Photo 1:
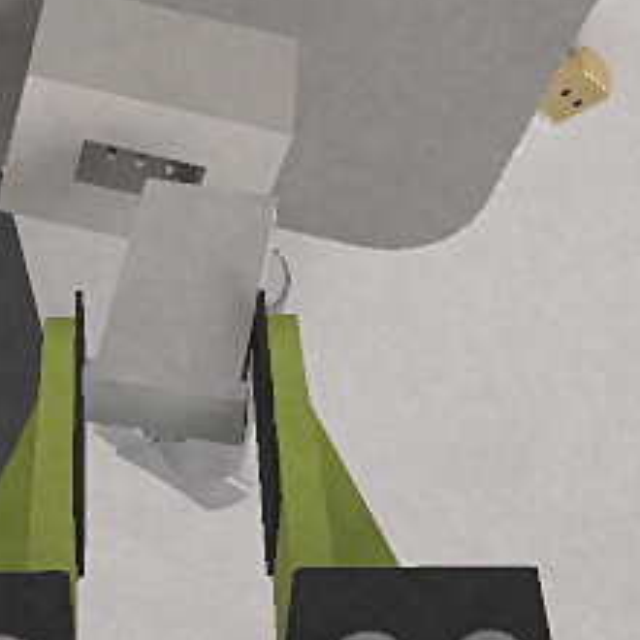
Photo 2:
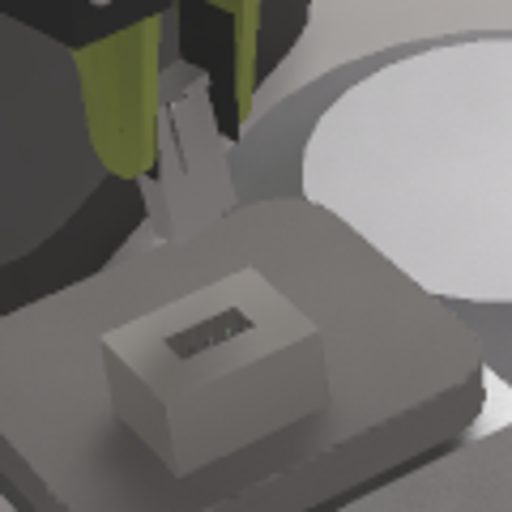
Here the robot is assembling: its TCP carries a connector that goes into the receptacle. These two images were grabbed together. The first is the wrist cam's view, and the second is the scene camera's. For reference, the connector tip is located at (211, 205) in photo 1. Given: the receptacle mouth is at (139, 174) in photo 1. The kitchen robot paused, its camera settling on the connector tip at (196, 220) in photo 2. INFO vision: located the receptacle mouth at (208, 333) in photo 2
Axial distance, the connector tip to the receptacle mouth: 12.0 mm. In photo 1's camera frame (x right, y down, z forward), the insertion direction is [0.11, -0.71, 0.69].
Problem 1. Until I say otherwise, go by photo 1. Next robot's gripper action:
Tilt the connector's back end 5 deg right, pivoting on its leading end. Turn it 13 deg clockwise, as seen from its back end. Move the connector 7 mm left and 9 mm to the far side. Then slide it straight in.

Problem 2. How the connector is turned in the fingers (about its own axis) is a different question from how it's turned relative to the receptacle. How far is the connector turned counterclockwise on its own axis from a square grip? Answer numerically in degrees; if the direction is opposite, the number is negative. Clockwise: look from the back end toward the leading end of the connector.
0

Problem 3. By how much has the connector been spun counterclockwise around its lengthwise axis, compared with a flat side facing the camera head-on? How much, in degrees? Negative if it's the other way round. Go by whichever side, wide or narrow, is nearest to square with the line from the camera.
+8
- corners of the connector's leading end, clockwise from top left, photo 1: (147, 175), (278, 193), (274, 235), (147, 217)
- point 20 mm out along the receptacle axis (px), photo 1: (116, 327)
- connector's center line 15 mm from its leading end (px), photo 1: (182, 328)
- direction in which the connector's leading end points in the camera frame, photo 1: [0.20, -0.69, 0.70]
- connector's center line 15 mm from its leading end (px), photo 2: (173, 140)
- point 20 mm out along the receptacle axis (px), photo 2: (190, 223)
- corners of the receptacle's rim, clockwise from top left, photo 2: (161, 340), (234, 306), (255, 325), (182, 360)
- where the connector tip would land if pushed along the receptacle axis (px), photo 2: (207, 284)
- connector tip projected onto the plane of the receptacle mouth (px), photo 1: (220, 115)

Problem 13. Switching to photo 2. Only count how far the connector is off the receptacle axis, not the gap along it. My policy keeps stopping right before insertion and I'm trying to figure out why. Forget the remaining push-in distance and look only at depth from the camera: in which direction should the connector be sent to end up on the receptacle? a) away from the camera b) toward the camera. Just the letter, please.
b

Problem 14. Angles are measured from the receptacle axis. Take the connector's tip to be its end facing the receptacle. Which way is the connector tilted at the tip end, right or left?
Right

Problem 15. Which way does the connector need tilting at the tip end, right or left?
Left
